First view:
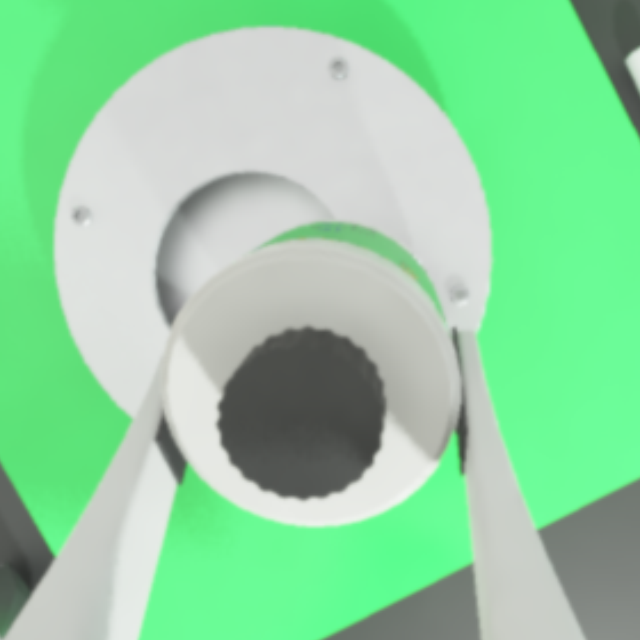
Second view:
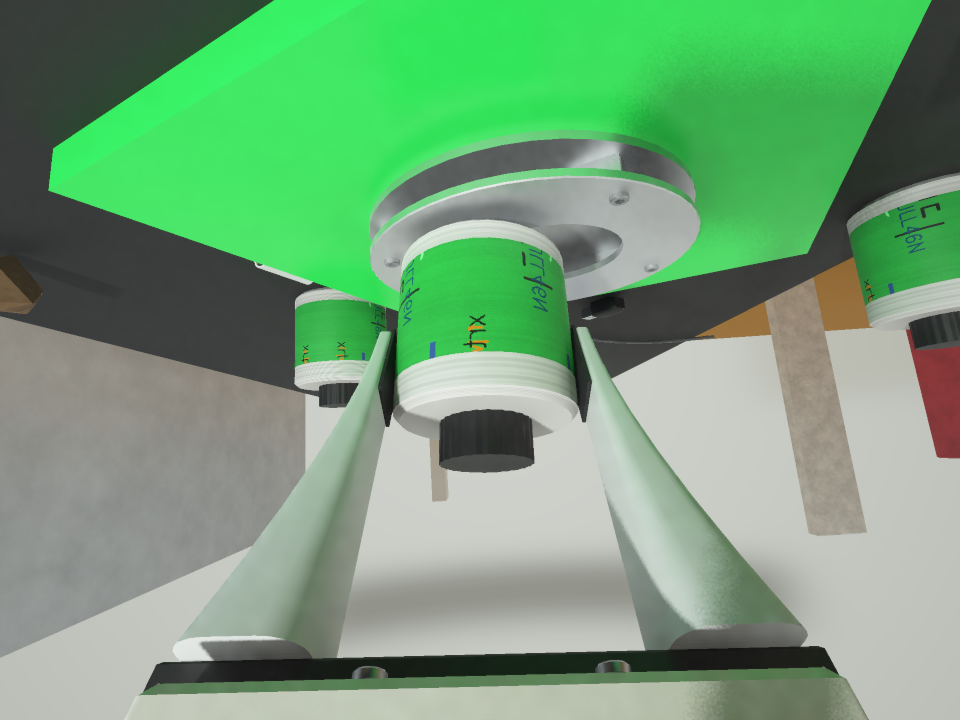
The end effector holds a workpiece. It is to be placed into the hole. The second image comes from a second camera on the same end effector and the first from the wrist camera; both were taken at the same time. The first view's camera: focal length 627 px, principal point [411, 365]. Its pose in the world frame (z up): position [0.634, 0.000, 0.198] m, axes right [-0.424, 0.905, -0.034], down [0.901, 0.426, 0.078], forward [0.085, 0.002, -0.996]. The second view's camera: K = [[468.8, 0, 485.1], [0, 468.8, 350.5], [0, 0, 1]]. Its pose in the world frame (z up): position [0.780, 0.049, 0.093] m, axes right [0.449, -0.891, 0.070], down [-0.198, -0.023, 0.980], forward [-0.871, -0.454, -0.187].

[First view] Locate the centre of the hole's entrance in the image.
[250, 274]

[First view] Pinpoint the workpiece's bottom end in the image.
[338, 324]

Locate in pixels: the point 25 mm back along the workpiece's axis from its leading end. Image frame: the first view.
[328, 352]

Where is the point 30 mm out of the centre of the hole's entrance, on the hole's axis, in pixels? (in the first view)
[212, 265]

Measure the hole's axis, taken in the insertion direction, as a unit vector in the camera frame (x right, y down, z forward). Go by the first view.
[0.03, -0.08, 1.00]

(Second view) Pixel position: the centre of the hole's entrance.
[546, 257]

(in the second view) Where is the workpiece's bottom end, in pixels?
[482, 268]

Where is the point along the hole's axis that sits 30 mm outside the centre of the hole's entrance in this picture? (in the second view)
[554, 335]

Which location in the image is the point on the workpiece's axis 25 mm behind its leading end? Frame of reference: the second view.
[483, 333]

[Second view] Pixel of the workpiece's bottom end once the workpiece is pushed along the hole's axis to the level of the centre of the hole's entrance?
[480, 246]

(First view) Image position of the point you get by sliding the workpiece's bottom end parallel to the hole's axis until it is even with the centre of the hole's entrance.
[342, 324]

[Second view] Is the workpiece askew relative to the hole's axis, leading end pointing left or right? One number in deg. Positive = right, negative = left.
1.3

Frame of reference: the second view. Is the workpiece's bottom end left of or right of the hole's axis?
Left

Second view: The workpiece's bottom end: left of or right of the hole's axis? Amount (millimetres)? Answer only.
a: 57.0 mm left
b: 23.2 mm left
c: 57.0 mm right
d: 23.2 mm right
b

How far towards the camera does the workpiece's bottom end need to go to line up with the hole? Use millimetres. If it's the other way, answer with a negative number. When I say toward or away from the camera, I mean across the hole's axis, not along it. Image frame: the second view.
-16.6

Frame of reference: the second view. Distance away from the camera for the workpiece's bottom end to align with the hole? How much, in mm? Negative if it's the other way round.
16.6

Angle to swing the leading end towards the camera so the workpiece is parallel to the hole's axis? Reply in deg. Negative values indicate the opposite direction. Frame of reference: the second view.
13.8

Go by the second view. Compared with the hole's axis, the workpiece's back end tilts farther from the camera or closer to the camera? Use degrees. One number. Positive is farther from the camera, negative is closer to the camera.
-13.8

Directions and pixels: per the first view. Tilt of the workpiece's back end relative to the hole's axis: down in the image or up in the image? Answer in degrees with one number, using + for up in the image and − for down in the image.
-13.5

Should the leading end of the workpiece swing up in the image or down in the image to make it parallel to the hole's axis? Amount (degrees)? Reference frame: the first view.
13.5° down
